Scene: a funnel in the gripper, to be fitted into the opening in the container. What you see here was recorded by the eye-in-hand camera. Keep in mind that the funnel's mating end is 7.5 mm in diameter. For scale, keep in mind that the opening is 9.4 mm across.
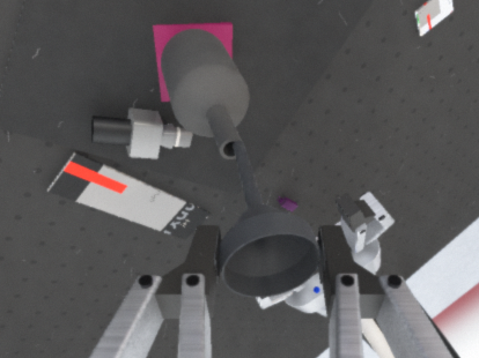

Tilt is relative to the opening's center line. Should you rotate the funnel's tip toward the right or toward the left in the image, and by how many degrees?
Toward the left, 5°

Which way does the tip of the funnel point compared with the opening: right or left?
Right

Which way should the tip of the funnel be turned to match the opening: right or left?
Left

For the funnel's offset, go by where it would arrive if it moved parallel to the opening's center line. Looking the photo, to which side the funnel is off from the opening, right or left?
Right

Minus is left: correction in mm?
-3.9 mm

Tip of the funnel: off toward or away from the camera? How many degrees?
Away, 3°

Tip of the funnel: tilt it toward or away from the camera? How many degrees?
Toward, 3°

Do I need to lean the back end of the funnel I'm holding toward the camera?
No.
